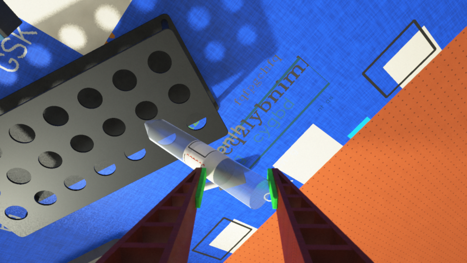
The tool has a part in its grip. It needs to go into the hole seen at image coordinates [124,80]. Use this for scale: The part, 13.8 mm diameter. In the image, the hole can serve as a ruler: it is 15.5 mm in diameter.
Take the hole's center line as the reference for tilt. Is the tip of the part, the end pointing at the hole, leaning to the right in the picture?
No

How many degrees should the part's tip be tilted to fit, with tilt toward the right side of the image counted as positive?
30°

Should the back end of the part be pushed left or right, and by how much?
Left, 30°

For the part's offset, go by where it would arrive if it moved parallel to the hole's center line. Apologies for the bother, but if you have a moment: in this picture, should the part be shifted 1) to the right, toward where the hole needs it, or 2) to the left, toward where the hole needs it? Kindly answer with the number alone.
2

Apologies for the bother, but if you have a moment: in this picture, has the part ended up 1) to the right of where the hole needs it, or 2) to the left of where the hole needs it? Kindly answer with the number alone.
1

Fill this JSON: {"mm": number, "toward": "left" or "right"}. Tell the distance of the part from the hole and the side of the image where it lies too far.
{"mm": 15, "toward": "right"}

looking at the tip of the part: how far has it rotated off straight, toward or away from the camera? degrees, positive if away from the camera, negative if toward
+10°

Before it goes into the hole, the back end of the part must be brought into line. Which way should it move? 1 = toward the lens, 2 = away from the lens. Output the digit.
2

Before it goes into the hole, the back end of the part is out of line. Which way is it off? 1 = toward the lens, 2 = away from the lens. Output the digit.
1

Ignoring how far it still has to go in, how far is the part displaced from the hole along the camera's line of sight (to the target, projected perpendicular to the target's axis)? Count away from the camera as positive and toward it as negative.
+10 mm
